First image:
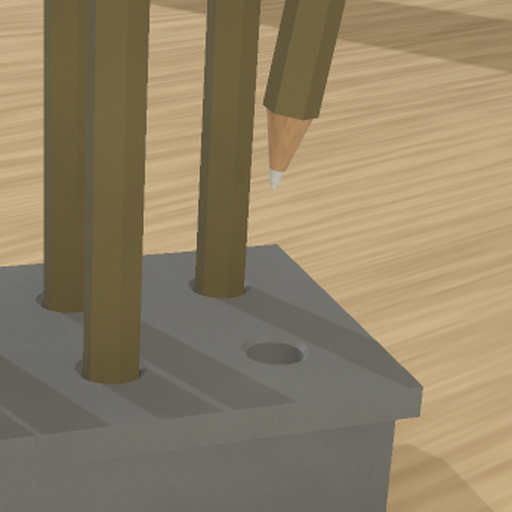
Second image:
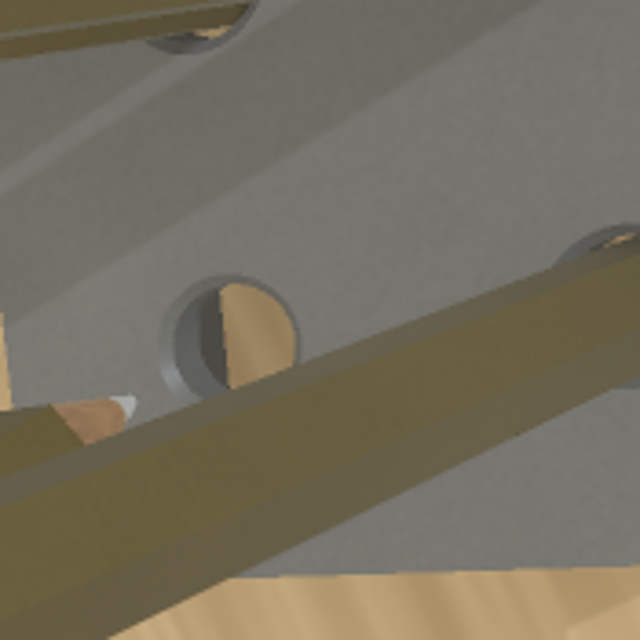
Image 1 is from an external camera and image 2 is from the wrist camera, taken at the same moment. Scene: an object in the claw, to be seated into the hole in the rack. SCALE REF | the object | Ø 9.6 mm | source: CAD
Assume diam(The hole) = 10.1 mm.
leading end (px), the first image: [273, 187]
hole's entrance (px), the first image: [275, 349]
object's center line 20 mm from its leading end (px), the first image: [298, 75]
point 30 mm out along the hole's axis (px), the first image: [286, 187]
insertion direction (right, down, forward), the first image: [-0.07, 0.92, 0.37]
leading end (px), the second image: [130, 401]
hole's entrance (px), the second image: [227, 348]
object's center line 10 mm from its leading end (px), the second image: [60, 447]
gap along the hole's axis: 28 mm
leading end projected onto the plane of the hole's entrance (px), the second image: [296, 340]
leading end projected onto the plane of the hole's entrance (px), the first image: [263, 336]
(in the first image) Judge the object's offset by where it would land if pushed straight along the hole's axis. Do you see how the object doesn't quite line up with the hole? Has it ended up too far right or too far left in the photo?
It's ended up too far left.
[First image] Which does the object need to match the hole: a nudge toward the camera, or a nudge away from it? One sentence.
It needs a nudge toward the camera.
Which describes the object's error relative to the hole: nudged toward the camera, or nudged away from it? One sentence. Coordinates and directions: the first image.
It's nudged away from the camera.
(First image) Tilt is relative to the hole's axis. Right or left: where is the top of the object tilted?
right
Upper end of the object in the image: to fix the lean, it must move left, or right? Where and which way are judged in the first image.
left
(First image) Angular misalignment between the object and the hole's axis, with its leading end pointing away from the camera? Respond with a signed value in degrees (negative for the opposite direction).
-1
